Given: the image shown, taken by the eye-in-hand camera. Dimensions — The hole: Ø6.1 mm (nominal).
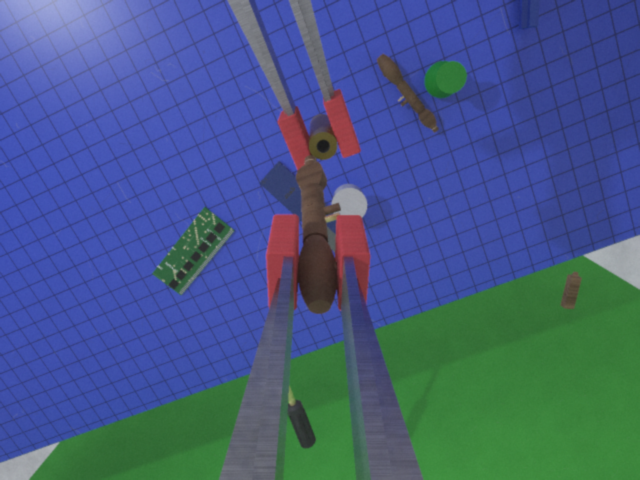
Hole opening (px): (323, 146)
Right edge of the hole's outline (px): (329, 146)
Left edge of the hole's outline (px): (316, 146)
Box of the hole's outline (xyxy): [316, 139, 329, 152]
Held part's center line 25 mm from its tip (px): (312, 192)
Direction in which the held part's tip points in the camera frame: [-0.05, -0.69, 0.72]
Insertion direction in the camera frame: [-0.01, -0.48, 0.87]
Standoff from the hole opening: 0.8 mm
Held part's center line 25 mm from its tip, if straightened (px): (310, 179)
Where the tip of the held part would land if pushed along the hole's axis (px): (310, 159)
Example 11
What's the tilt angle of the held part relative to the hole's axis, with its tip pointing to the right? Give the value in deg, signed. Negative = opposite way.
-1.9
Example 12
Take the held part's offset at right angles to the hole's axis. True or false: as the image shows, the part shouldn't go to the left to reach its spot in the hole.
True
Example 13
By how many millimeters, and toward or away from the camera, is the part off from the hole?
6.2 mm away from the camera.
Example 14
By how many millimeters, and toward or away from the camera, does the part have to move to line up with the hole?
6.2 mm toward the camera.
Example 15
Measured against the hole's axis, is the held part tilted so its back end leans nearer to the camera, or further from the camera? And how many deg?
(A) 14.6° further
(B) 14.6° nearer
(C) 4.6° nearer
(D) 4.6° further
A
